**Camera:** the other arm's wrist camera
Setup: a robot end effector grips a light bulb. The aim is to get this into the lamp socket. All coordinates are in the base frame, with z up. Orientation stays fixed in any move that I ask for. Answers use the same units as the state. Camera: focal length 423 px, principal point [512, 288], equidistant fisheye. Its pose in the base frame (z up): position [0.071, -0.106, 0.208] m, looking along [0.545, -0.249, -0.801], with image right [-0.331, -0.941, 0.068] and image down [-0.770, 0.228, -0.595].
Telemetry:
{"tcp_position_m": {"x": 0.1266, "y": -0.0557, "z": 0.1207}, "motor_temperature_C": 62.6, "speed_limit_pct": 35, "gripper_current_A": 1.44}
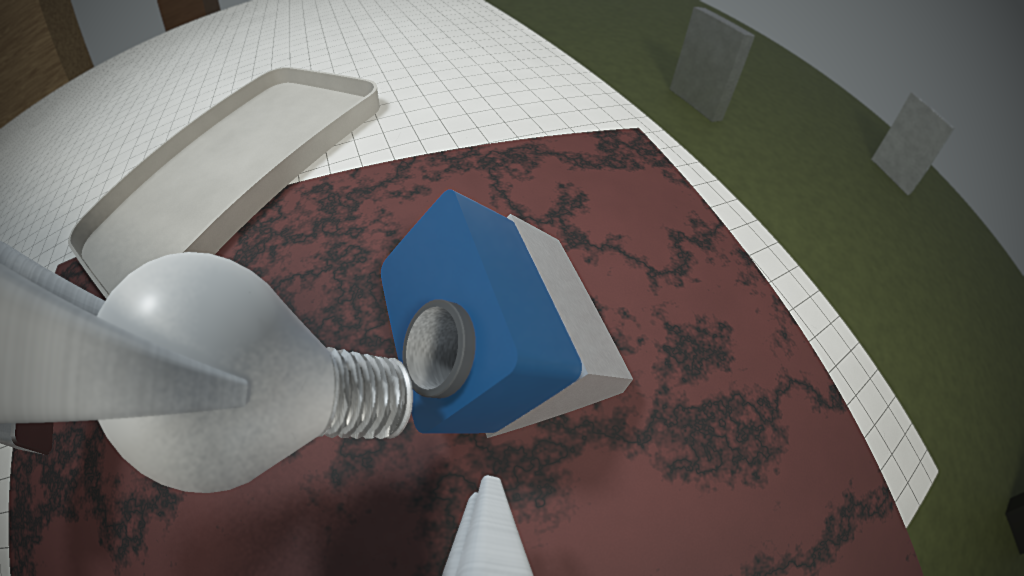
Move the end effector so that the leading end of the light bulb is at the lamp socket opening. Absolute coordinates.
{"x": 0.1397, "y": -0.0720, "z": 0.1228}
